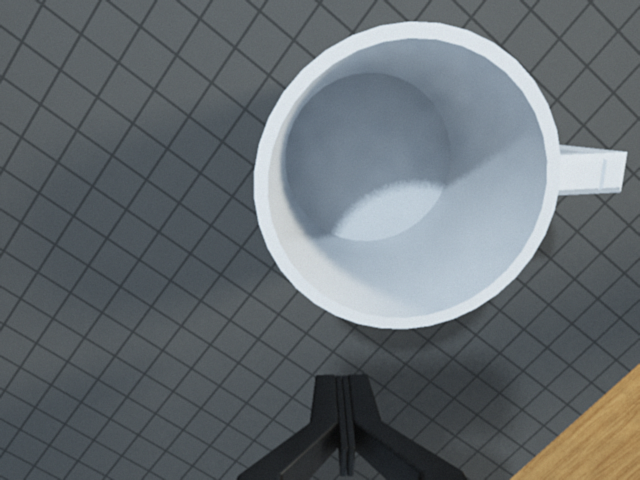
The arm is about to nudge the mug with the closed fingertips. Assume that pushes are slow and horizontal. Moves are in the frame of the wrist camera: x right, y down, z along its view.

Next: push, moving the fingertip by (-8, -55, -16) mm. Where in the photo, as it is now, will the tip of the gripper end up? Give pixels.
(318, 227)

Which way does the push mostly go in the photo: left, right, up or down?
up

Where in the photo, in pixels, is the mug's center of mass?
(394, 168)

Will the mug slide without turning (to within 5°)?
No

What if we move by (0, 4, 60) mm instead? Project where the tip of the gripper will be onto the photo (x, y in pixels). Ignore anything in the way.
(334, 352)

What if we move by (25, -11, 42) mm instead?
(391, 331)
